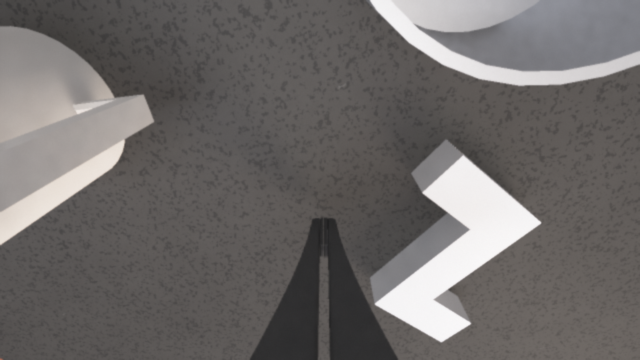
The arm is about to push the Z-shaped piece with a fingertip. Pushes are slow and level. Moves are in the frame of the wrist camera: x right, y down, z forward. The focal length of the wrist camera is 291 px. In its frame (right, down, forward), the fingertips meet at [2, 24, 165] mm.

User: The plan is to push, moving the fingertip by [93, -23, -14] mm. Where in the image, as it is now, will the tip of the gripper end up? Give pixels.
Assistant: [504, 181]

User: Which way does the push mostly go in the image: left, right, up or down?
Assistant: right

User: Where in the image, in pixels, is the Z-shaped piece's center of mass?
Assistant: [443, 254]

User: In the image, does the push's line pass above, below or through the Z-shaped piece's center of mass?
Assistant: Above it

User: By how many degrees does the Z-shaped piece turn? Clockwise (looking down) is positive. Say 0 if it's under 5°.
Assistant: 31
